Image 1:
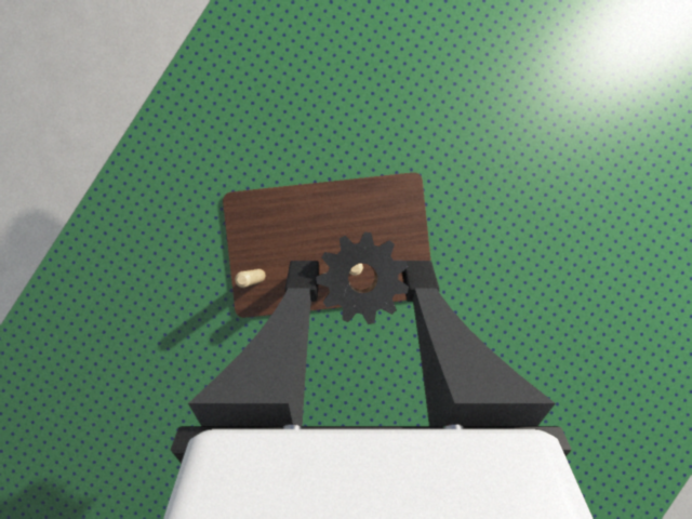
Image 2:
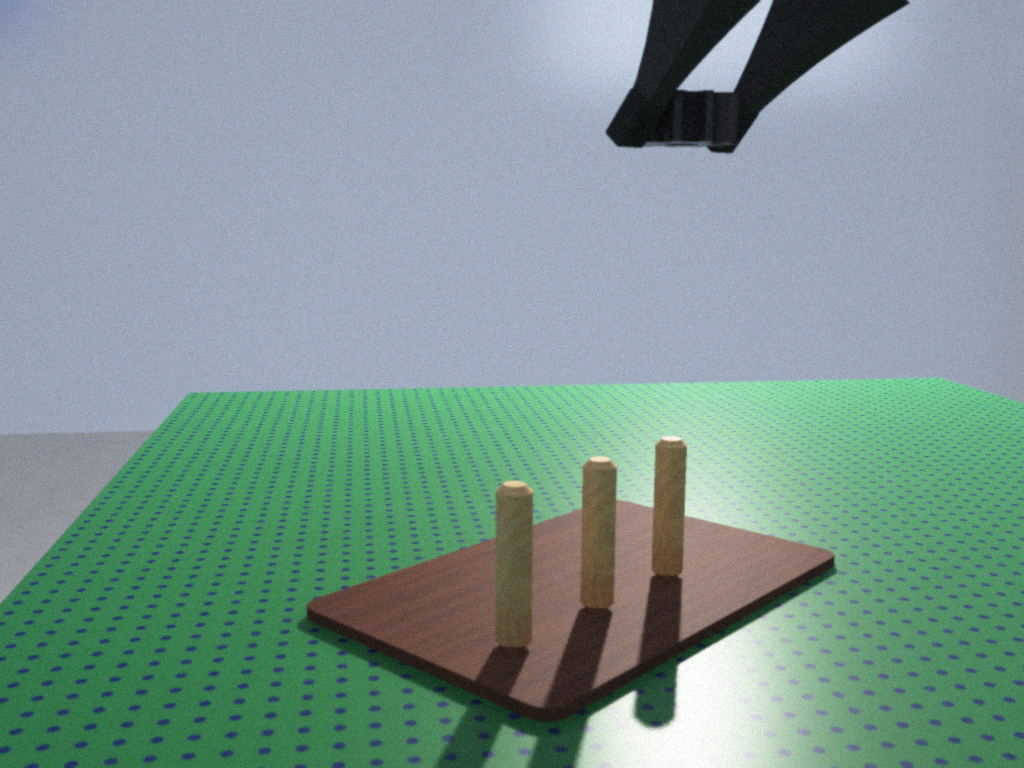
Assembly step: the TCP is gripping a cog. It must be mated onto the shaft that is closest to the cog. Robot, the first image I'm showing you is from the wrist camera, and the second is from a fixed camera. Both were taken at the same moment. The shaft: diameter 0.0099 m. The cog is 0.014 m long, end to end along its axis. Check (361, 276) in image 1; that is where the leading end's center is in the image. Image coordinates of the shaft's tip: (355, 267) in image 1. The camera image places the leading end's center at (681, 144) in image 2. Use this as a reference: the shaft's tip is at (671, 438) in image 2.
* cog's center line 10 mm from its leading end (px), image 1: (362, 277)
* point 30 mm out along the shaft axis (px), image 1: (356, 269)
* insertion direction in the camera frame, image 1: [0.00, -0.01, 1.00]
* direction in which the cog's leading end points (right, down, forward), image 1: [0.00, -0.01, 1.00]
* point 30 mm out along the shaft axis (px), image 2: (674, 343)
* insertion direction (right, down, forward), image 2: [-0.01, 0.99, 0.17]
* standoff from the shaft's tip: 89.6 mm
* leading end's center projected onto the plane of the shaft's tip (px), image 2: (671, 438)
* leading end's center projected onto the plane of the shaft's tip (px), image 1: (355, 267)

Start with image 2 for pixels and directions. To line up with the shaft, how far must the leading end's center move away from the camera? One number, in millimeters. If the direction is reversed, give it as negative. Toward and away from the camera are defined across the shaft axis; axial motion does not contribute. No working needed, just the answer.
0.0

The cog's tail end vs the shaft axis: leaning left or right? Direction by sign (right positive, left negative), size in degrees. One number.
0

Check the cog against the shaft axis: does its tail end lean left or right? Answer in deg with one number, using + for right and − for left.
0
